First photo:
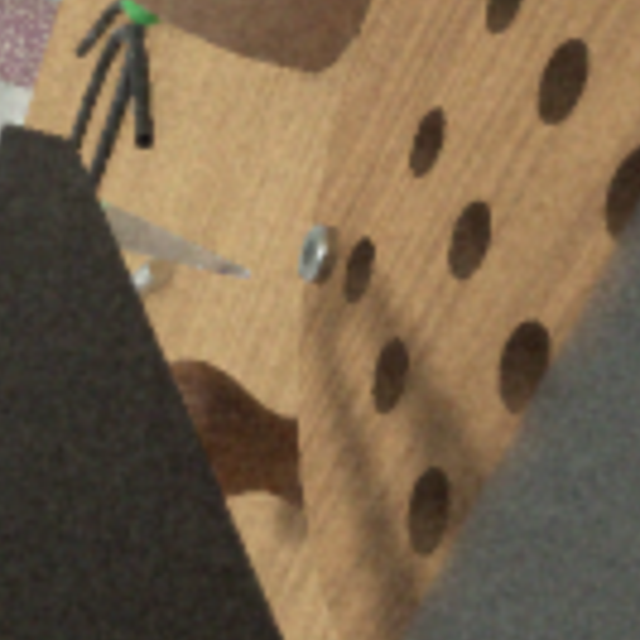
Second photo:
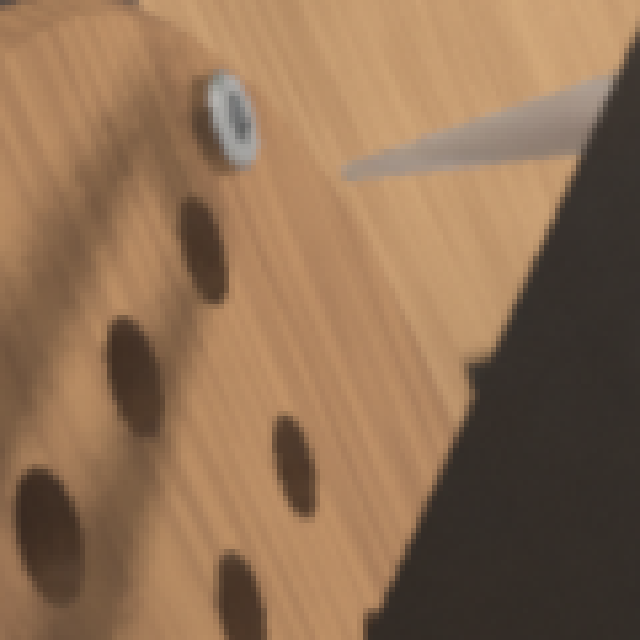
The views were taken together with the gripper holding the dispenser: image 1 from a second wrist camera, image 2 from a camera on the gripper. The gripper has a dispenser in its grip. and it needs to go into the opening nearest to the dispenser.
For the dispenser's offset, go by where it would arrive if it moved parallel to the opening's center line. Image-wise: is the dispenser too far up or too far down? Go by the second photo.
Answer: Too far up
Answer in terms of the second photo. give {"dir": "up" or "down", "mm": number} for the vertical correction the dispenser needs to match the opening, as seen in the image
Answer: {"dir": "down", "mm": 2.6}
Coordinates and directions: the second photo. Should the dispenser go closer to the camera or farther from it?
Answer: Farther
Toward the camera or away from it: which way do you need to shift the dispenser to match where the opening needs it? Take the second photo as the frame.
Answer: Away
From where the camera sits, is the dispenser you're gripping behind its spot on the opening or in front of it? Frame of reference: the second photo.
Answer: In front
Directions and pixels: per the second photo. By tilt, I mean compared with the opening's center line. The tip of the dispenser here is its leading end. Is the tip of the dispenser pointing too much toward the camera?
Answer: Yes
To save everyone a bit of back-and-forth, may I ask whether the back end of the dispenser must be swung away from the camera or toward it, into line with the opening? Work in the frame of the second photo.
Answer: Toward
